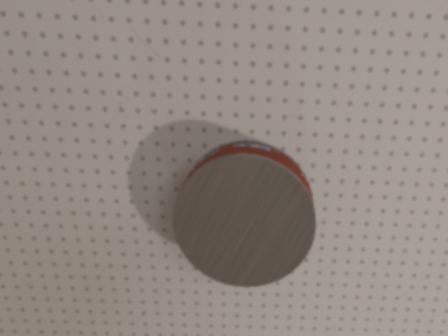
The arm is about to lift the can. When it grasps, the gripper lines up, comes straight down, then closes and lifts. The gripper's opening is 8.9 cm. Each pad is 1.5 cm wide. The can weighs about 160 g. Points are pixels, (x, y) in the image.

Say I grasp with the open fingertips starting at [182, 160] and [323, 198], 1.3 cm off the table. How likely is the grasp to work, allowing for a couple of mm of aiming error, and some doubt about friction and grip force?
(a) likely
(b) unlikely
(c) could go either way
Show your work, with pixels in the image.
Way in: clear.
The fingers overlap it by 2.2 cm from their tips.
Width at the pads: 7.9 cm
Once gripped, the pads press on it about 10° from head-on.
Weight: about 160 g
Center of mass: [246, 214], 2.2 cm horizontally from the middle of where it's gripped
The pads can hold that.
Answer: a
